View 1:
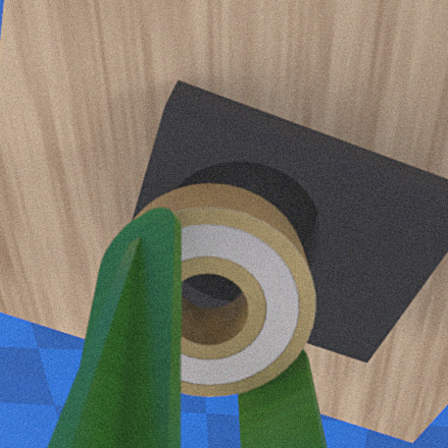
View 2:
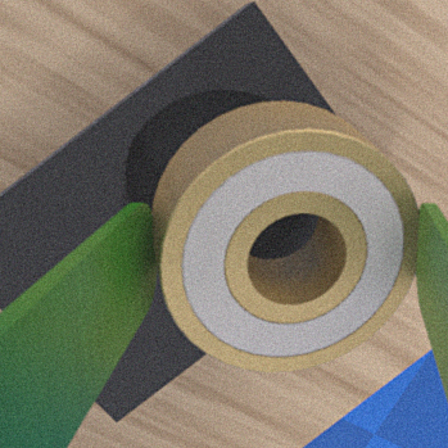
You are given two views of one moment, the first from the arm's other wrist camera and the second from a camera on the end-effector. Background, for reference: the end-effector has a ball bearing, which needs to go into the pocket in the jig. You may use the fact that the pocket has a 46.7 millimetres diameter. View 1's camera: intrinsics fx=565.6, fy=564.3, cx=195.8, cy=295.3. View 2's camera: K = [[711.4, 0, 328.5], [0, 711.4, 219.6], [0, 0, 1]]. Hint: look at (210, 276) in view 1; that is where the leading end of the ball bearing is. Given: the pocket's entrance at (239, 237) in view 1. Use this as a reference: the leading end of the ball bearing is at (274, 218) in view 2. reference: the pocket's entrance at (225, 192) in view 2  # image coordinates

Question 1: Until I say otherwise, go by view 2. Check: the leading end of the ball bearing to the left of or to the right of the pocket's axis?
Right
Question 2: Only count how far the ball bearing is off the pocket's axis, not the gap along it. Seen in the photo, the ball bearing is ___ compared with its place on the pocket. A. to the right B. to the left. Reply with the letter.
A
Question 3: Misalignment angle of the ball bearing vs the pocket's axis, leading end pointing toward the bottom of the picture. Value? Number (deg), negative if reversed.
-9
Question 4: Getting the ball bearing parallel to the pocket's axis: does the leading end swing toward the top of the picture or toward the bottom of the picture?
Down
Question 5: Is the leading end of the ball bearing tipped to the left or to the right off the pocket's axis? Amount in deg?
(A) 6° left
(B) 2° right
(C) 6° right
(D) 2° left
A
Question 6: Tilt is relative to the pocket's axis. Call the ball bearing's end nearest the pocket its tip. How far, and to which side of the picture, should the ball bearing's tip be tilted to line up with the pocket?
6° to the right
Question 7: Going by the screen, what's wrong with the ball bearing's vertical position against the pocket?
It's high
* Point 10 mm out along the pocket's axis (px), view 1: (237, 256)
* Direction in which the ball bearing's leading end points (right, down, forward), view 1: [0.05, -0.44, 0.89]
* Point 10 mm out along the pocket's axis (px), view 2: (227, 203)
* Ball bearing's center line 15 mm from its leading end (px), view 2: (293, 253)
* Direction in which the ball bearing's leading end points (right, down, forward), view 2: [-0.29, -0.40, 0.87]
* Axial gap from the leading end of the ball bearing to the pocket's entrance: 29 mm
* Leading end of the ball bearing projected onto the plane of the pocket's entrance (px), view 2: (259, 186)
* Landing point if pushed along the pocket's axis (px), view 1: (220, 218)
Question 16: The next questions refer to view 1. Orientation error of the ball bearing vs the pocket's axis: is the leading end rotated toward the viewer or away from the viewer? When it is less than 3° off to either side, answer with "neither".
Away
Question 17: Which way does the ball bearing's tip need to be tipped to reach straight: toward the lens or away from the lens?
Toward the lens, by 10°.
